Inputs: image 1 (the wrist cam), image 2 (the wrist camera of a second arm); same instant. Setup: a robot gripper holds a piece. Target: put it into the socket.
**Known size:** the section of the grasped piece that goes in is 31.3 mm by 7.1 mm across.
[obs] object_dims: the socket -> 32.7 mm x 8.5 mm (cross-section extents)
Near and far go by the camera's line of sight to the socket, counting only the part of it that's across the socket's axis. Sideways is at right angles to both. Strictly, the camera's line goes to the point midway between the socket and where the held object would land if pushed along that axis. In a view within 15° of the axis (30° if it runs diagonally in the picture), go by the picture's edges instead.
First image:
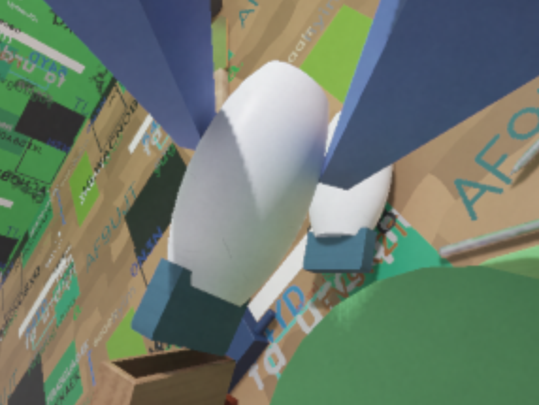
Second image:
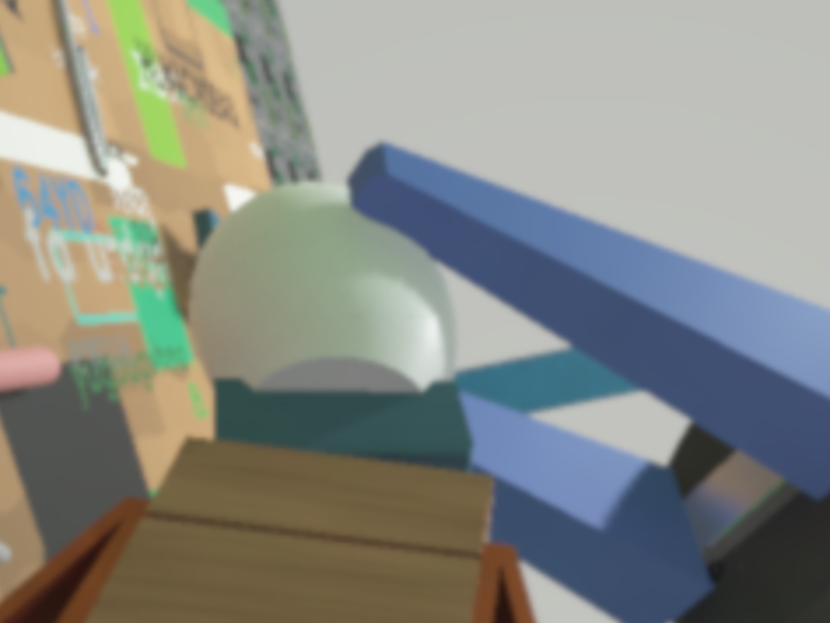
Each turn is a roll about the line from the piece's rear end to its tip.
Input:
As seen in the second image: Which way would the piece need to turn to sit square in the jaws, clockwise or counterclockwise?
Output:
clockwise

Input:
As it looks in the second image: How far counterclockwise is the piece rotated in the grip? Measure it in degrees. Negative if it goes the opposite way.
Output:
29

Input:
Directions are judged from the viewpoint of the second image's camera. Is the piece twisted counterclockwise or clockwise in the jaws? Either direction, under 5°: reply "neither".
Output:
counterclockwise

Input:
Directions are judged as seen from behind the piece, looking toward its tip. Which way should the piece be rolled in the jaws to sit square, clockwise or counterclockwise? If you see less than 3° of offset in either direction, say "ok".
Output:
counterclockwise
